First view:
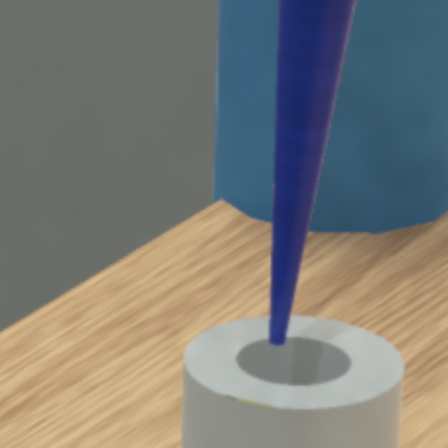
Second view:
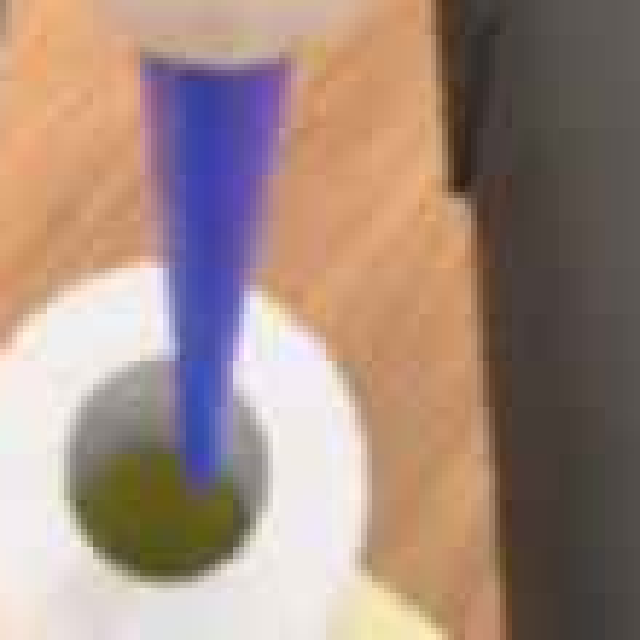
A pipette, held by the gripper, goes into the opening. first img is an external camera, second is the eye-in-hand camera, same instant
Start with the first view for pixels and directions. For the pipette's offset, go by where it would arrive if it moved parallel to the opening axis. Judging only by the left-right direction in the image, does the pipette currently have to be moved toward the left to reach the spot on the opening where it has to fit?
No

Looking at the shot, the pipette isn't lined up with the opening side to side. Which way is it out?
Left

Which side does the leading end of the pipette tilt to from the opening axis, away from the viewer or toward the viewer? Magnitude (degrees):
1.9° away

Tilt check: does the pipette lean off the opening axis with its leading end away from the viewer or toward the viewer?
Away

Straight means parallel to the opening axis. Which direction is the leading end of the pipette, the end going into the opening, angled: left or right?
left
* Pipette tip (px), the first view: (276, 341)
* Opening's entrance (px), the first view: (293, 360)
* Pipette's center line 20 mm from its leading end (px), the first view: (295, 185)
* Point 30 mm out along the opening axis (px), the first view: (304, 120)
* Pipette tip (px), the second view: (199, 462)
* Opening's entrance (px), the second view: (167, 464)
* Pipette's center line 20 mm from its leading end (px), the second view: (207, 282)
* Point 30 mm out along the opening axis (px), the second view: (203, 208)
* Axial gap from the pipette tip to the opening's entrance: 2.2 mm
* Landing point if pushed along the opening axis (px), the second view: (197, 478)
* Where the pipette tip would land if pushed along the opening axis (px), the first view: (276, 358)
